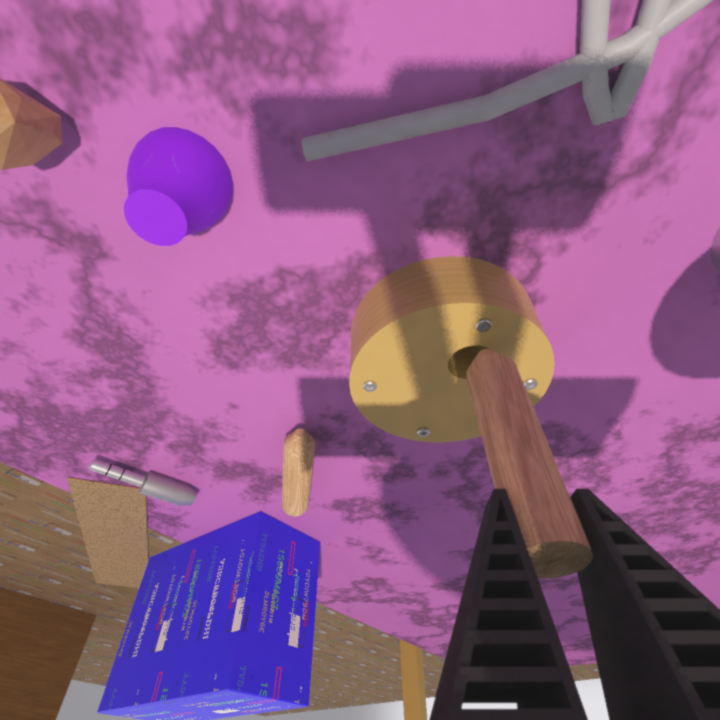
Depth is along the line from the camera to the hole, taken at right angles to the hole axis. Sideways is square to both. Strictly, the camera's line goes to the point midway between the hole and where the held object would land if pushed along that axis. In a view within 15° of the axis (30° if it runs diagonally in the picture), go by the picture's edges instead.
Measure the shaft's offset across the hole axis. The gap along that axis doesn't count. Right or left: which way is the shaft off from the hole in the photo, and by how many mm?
Right, 5.2 mm

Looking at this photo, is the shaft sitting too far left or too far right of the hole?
It's sitting too far right.

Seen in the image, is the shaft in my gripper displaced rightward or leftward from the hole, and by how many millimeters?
Rightward, 5.2 mm

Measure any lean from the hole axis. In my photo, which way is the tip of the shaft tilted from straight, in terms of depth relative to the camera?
Away from the camera

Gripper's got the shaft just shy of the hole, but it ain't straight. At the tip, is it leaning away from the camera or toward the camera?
Away

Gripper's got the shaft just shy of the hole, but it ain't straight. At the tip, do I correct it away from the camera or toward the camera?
Toward

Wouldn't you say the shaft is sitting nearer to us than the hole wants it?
Yes
